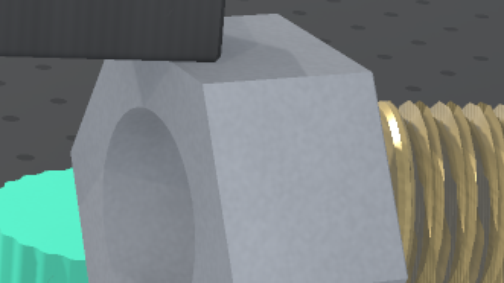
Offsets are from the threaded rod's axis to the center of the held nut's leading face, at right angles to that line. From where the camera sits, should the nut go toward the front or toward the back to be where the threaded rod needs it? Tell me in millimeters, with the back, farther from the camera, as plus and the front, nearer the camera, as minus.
+7 mm
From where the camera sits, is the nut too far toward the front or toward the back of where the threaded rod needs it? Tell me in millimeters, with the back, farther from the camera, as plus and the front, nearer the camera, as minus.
-7 mm
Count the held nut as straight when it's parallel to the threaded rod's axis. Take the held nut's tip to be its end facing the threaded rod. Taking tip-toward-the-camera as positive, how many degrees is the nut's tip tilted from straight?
-15 degrees
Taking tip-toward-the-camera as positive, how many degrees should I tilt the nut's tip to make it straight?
15 degrees
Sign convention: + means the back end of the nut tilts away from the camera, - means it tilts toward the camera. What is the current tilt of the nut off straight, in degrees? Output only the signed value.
-15
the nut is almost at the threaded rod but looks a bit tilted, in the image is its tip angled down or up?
its tip is angled up.
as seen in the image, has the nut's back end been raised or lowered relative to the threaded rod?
it's been lowered.
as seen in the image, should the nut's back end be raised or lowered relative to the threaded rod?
it should be raised.
